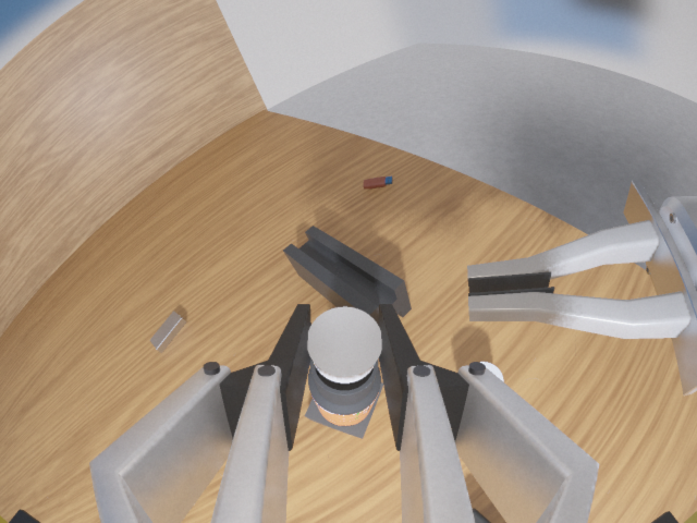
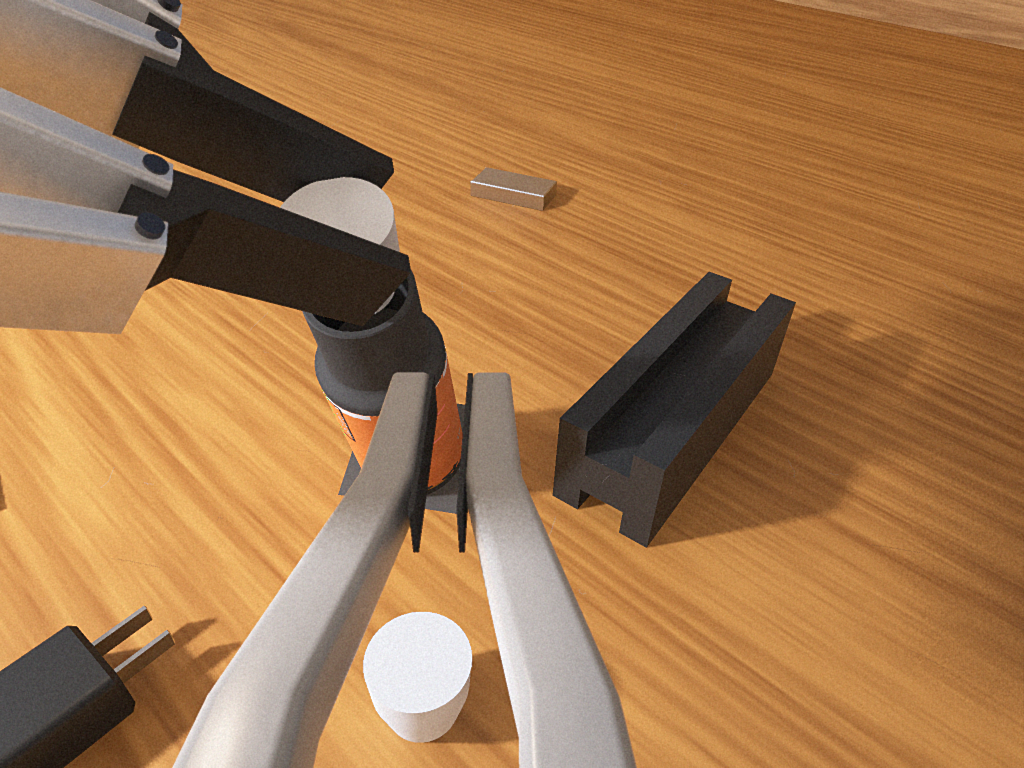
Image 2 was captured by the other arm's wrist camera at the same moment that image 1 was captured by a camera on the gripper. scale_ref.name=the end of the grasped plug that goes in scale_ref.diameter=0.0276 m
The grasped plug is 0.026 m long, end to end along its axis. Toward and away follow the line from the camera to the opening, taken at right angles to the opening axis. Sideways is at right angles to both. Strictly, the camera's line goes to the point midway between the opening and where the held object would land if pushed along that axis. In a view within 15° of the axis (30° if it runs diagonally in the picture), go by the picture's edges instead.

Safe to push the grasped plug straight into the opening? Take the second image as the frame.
Yes. It's lined up and straight, so guide it straight in.
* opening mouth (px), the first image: (344, 361)
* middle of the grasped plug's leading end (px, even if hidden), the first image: (344, 360)
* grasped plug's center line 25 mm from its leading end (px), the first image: (344, 341)
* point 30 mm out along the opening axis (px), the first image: (343, 337)
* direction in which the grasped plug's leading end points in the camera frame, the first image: [-0.01, 0.58, 0.82]
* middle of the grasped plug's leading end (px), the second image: (357, 288)
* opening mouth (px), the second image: (357, 290)
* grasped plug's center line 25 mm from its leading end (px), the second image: (334, 223)
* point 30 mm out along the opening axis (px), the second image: (331, 211)
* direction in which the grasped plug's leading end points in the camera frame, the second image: [0.03, 0.52, 0.86]
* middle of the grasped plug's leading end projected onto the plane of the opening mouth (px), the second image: (358, 290)
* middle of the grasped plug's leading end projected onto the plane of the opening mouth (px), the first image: (344, 361)
